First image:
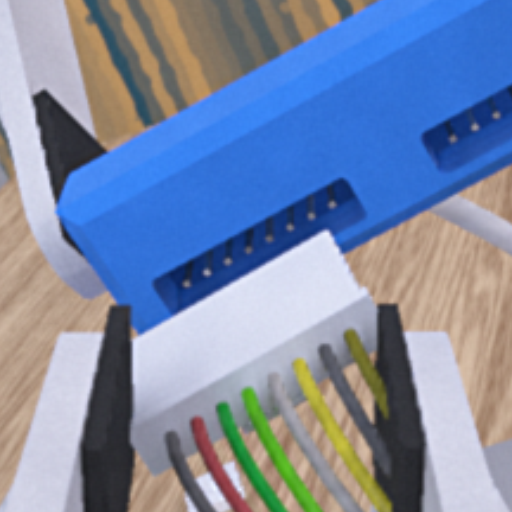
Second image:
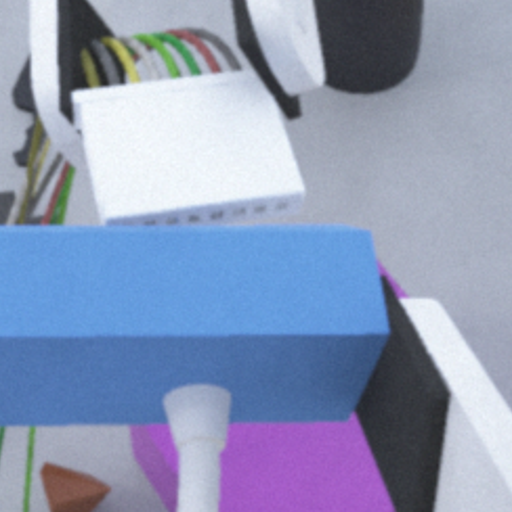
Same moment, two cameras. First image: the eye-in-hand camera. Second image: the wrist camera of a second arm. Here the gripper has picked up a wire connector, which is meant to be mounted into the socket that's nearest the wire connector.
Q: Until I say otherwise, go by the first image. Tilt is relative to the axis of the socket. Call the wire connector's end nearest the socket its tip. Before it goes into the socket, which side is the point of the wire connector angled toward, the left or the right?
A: It's angled toward the left.

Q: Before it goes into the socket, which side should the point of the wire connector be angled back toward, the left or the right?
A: It should be angled back toward the right.

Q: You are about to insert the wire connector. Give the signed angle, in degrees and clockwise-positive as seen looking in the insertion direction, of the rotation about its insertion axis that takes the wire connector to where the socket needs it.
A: -2°

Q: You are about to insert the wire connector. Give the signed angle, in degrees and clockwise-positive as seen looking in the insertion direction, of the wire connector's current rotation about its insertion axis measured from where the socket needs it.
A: +2°

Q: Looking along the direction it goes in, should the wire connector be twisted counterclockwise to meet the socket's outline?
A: Yes.

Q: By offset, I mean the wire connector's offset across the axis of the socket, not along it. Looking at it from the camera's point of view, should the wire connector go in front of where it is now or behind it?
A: front

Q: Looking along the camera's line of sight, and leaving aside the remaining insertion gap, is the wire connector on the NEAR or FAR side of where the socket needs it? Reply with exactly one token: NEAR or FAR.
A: FAR

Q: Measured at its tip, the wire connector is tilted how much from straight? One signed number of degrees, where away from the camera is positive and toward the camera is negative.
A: +3°

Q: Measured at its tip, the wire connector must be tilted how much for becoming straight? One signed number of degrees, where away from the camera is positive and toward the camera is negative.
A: -3°

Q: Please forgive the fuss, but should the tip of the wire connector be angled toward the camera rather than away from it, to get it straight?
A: Yes

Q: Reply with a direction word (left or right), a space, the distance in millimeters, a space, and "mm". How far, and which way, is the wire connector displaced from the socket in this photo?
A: left 2.3 mm

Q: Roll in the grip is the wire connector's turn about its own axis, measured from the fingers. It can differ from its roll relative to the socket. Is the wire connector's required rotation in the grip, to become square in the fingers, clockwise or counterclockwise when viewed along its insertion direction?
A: Clockwise
